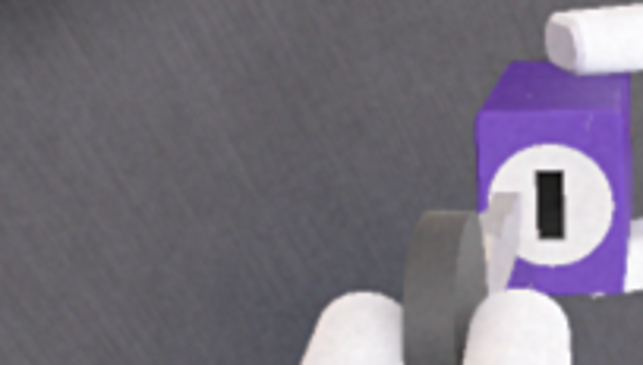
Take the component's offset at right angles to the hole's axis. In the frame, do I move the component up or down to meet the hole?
down
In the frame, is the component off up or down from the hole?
up
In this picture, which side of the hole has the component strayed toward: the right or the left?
It has strayed toward the left.
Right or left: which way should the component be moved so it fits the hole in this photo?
right
